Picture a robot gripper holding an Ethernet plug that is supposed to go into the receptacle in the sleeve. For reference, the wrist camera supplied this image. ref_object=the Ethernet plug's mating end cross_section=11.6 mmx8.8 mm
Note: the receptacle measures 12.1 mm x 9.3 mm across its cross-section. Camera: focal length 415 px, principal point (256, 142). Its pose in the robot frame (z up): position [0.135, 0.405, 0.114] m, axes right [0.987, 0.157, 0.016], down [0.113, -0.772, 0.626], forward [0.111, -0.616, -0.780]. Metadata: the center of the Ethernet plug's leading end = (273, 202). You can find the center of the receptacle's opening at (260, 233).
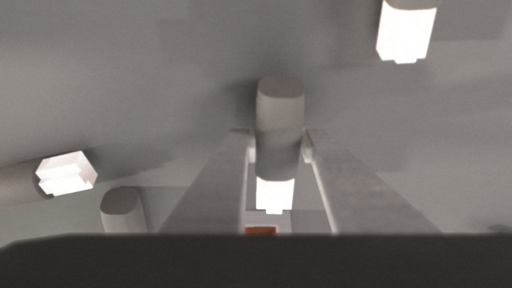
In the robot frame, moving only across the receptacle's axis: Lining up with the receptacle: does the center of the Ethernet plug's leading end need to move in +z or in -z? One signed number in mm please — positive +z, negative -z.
-3
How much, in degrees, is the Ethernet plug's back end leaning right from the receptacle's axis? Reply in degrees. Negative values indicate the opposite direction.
1
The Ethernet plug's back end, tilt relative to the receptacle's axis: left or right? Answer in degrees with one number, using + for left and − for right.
-1
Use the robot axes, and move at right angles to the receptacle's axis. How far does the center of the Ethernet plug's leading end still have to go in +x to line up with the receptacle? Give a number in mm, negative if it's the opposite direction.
-4
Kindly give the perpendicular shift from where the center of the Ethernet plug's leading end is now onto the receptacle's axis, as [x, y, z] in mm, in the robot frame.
[-4.2, -0.7, -3.0]
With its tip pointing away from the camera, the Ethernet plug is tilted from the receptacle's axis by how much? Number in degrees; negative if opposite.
-4
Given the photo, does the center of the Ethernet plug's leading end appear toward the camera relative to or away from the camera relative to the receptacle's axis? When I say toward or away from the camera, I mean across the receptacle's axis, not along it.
toward
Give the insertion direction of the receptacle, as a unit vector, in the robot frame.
[0.15, -0.99, 0.00]
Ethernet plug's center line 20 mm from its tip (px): (276, 156)
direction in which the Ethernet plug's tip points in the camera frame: [-0.03, 0.82, 0.57]
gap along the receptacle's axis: 20 mm
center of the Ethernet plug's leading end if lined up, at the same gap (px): (260, 196)
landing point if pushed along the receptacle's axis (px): (271, 240)
